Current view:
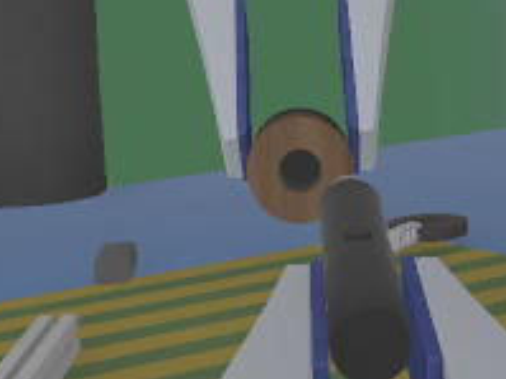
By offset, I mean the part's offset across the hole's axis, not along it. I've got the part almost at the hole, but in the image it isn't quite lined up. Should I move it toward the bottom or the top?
top
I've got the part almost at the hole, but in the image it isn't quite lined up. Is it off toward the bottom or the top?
bottom
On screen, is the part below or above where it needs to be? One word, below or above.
below
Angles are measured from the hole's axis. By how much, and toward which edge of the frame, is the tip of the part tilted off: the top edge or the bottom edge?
6° toward the top edge
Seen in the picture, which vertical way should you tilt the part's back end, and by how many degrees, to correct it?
Up, 6°
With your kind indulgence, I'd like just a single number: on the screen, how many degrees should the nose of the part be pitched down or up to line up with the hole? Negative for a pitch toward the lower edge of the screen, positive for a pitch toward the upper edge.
-6°
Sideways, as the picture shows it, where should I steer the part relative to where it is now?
Further left
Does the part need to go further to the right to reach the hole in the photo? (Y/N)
N
